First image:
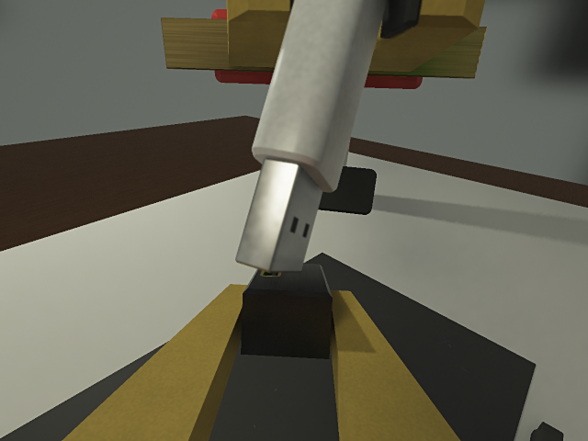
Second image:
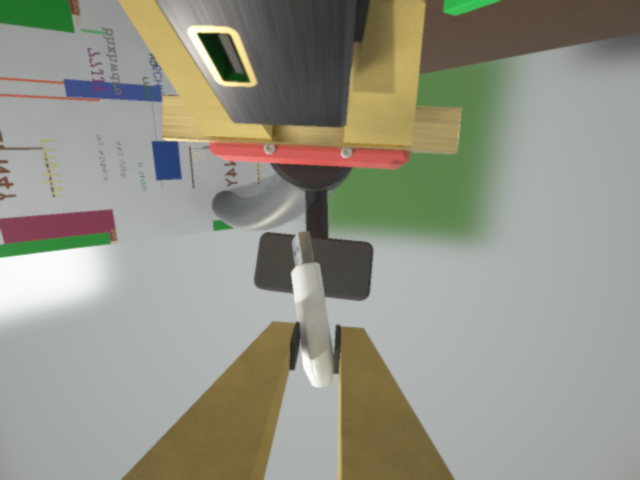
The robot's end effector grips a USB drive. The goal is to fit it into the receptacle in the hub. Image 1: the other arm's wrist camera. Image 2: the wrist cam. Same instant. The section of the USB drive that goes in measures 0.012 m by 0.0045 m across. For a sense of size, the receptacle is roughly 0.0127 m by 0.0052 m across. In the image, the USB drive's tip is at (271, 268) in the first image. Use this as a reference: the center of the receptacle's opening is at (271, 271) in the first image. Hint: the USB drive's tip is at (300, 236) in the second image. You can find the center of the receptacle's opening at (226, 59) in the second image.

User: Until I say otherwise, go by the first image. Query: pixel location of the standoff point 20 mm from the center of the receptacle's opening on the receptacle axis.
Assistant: (273, 218)

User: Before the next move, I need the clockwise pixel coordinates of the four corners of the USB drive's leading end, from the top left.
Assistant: (233, 261), (272, 264), (301, 272), (270, 273)

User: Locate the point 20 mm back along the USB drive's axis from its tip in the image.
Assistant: (313, 116)

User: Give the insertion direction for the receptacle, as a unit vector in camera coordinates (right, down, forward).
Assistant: [-0.04, 1.00, 0.07]

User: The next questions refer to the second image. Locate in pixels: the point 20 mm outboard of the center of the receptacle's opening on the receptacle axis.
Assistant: (214, 181)

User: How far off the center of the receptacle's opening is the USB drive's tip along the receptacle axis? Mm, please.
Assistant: 18.6 mm

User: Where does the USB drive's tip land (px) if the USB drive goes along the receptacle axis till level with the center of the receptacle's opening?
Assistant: (303, 188)

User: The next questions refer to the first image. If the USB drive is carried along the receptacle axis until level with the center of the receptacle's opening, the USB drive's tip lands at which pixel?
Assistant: (266, 410)

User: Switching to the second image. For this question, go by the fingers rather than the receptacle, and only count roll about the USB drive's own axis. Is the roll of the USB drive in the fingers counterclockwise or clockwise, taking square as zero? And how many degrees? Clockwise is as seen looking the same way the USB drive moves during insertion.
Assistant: 17 degrees clockwise

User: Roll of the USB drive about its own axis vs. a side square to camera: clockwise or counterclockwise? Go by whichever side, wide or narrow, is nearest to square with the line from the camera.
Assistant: clockwise

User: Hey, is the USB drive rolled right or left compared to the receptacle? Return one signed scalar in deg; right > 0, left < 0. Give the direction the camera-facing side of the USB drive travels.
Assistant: +18

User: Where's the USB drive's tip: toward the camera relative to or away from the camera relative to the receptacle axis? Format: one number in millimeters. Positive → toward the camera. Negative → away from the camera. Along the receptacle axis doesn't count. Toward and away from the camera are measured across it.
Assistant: -74.8

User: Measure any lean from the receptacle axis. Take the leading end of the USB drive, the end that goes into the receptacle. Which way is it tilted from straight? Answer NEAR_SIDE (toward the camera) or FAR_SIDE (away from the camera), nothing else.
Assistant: FAR_SIDE

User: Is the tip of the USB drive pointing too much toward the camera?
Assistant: No

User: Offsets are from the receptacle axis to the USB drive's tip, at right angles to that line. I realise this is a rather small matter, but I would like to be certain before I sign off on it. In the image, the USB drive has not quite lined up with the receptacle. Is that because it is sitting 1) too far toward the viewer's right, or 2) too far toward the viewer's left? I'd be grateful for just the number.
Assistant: 1

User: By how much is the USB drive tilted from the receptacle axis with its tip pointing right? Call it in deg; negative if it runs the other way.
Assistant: -11

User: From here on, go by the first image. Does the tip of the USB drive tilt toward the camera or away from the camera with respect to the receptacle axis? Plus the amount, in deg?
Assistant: 7 degrees toward

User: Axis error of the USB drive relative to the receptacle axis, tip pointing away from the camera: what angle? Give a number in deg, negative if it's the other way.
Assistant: -7
